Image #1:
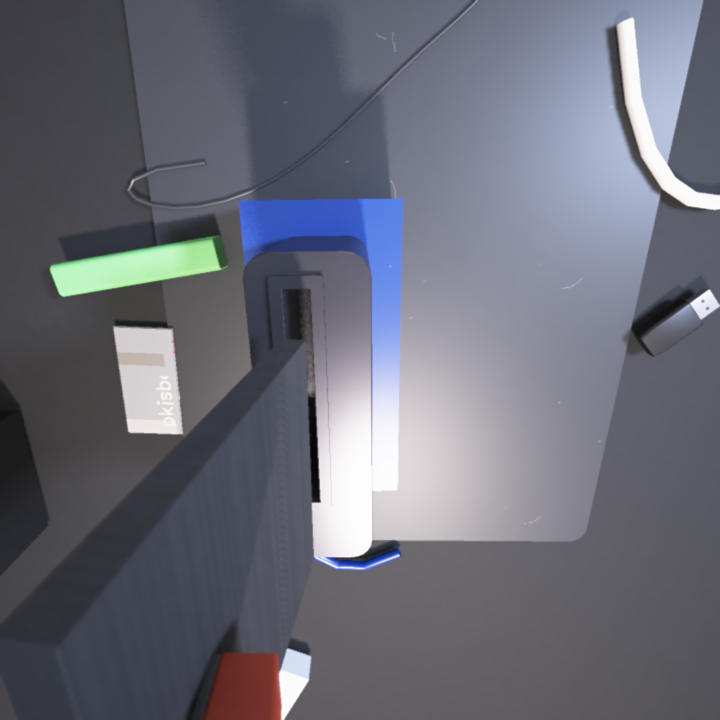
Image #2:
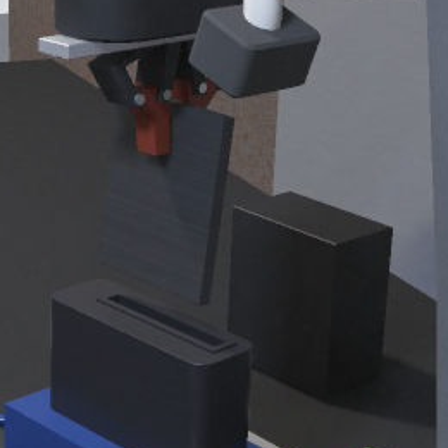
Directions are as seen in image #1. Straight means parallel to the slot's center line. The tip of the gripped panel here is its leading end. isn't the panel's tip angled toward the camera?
yes
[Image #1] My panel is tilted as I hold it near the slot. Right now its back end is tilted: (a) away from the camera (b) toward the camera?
a
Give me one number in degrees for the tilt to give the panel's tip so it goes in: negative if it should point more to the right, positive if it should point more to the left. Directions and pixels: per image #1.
+7.1°
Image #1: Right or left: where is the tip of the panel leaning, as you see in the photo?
right
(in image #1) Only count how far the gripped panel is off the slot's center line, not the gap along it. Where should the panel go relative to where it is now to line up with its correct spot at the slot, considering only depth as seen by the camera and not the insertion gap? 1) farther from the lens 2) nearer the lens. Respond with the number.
2
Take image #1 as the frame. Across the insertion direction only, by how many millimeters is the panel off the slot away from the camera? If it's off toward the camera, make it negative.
+8.6 mm
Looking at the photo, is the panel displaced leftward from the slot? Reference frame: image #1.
No
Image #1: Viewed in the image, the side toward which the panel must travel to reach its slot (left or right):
Left
